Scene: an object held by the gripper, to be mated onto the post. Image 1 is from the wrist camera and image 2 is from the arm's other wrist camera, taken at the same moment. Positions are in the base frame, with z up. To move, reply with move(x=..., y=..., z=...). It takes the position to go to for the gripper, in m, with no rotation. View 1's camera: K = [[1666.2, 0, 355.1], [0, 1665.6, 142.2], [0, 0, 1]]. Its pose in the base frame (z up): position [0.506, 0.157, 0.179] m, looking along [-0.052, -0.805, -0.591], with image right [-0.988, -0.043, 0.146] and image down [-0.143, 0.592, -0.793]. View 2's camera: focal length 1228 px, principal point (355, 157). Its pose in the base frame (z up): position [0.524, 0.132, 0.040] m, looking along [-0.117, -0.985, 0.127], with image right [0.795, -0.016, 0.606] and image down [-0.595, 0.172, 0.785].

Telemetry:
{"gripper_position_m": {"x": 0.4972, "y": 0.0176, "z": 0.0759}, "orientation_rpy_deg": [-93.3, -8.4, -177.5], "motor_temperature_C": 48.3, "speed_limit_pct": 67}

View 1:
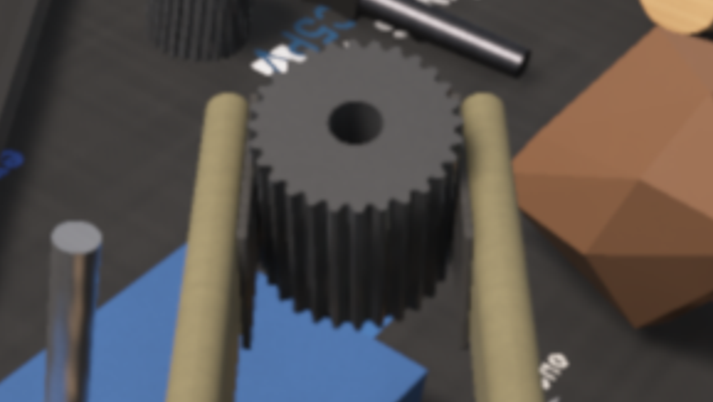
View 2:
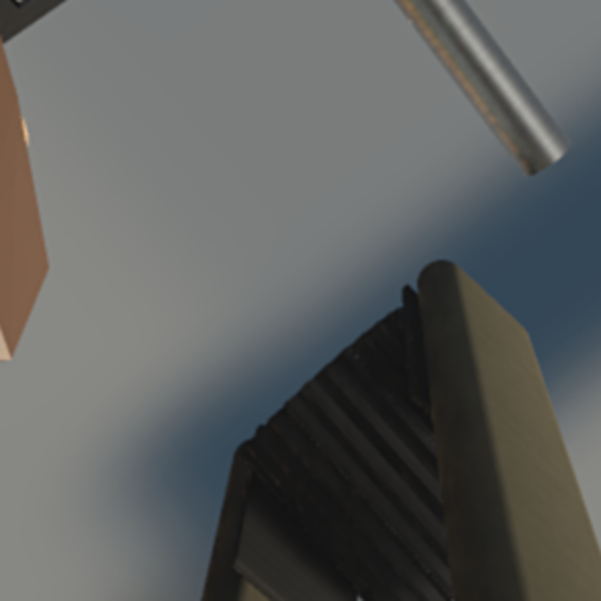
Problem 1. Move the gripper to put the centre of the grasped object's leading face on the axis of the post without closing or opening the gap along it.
move(x=0.5258, y=0.0174, z=0.0759)
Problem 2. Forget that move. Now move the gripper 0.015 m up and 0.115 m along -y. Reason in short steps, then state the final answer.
Now at {"x": 0.4972, "y": 0.0176, "z": 0.0759}
Move by {"x": 0.0000, "y": -0.1150, "z": 0.0150}
x: 0.4972 + 0.0000 = 0.4972
y: 0.0176 - 0.1150 = -0.0974
z: 0.0759 + 0.0150 = 0.0909
Answer: move(x=0.4972, y=-0.0974, z=0.0909)
